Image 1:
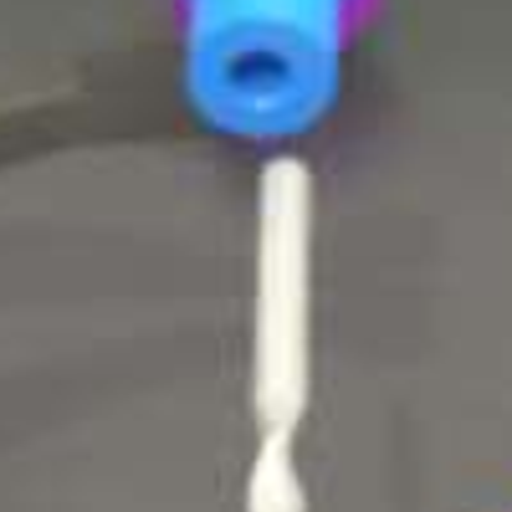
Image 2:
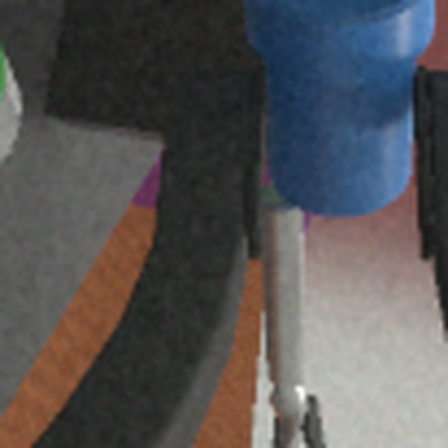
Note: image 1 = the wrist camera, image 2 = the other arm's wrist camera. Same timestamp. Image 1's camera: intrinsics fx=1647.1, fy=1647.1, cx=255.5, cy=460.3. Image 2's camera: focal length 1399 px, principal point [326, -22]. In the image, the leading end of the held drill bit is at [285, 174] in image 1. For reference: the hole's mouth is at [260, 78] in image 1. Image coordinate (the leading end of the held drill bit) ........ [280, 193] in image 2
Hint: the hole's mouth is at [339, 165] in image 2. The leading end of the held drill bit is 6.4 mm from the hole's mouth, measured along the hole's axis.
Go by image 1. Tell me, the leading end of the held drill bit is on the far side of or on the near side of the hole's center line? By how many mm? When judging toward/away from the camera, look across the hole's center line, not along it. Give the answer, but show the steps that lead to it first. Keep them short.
Image 1: leading end at [285, 174], hole at [260, 78]
Image 2: leading end at [280, 193], hole at [339, 165]
Let g be the gap along the axis, d the offset away from image 1's camera, and s the offset to the right in image 1
s ≈ 2.7 mm
In image 1 it looks 8.6 mm out along the axis: 0.63 g + 0.78 d - 0.01 s = 8.6
In image 2 it looks -5.9 mm across the axis (right is positive): -1.0 d = -5.9
Solving: g = 6.4 mm, d = 5.9 mm
=> 5.9 mm to the far side

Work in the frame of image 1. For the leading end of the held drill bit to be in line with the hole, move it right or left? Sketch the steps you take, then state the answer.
Leading end at [285, 174], hole at [260, 78]
Gap along the axis ≈ 6.4 mm
Pushed straight in, it lands at [287, 128]
Its miss has a component of 28.9 px right
Scale that way ≈ 10.62 px/mm
Offset = 28.9 / 10.62 = 2.7 mm
=> left
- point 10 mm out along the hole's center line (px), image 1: [256, 150]
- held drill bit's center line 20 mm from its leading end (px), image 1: [281, 333]
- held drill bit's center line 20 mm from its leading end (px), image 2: [284, 325]
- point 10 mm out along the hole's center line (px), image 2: [339, 238]
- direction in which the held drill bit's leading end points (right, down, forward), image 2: [0.00, -0.80, -0.60]
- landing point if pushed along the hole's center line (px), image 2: [279, 145]
